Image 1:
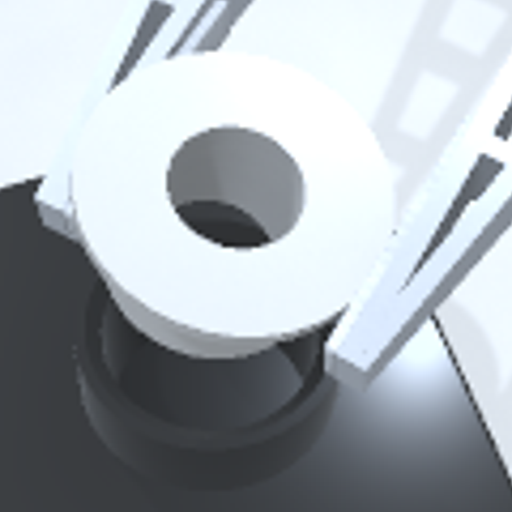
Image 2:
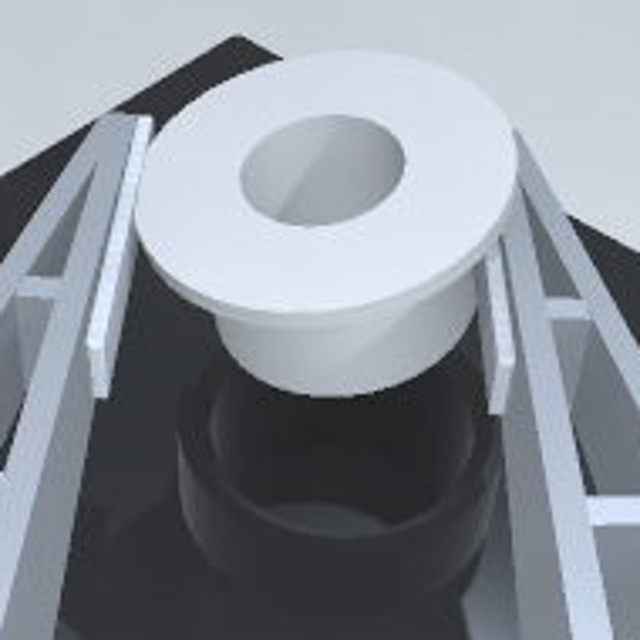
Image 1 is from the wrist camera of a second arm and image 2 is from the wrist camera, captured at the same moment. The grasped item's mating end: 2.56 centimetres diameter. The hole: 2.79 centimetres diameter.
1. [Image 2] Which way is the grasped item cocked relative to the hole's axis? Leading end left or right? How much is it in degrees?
right, 10 degrees
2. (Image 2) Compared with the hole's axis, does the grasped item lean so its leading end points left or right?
right
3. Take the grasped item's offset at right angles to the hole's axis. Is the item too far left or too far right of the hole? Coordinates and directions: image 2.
left
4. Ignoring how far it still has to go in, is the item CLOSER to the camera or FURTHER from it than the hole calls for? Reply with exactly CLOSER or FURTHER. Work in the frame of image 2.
FURTHER
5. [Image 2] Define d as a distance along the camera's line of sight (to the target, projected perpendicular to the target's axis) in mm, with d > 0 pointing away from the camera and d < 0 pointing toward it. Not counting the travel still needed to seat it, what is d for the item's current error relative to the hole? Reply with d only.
1
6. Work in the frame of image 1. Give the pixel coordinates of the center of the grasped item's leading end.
(211, 256)
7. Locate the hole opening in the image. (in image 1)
(210, 323)
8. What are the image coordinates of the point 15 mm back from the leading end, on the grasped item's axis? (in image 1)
(234, 192)
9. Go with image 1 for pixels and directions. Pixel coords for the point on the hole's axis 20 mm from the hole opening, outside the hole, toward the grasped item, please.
(210, 238)
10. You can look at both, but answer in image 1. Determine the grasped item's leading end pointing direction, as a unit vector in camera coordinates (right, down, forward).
[-0.12, 0.31, 0.94]
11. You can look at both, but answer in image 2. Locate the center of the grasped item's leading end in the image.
(346, 293)
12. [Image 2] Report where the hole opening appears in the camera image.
(343, 413)
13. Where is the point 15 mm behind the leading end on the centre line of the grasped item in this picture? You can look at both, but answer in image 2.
(324, 180)
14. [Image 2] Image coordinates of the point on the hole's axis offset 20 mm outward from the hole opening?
(353, 283)
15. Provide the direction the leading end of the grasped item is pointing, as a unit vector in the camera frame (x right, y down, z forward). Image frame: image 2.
[0.15, 0.83, 0.54]
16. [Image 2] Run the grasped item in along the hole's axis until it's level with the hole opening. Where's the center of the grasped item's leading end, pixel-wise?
(337, 407)
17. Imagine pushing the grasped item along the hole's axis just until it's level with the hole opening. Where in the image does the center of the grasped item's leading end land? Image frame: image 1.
(211, 330)
